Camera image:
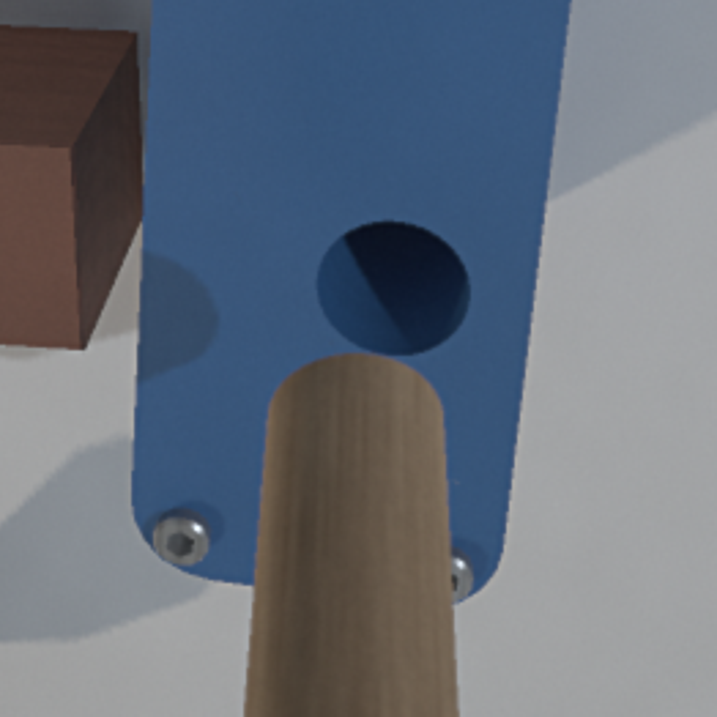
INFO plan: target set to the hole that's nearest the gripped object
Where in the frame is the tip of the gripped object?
x=355, y=400

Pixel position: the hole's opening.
x=393, y=289

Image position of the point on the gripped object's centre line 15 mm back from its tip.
x=353, y=571

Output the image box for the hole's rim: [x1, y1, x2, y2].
[316, 220, 470, 356]

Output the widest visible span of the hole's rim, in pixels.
155 px

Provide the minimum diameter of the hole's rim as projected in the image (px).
133 px

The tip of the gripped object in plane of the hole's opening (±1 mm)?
no

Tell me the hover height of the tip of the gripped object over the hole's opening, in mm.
20.7 mm

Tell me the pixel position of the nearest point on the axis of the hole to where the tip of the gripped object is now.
x=372, y=446

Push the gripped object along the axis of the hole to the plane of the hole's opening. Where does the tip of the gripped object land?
x=379, y=248

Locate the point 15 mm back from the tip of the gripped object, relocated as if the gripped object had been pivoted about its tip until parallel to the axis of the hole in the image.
x=333, y=547

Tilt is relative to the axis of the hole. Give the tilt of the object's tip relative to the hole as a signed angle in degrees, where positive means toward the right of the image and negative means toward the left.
-6°

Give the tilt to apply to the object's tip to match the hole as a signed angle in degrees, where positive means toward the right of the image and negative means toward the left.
+6°

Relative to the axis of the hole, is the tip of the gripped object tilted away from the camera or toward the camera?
toward

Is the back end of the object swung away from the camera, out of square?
Yes

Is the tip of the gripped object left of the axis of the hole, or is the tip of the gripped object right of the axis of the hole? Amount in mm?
left, 1.8 mm

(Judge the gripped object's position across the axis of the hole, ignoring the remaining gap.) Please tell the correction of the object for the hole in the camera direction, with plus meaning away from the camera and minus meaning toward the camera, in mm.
+4.0 mm
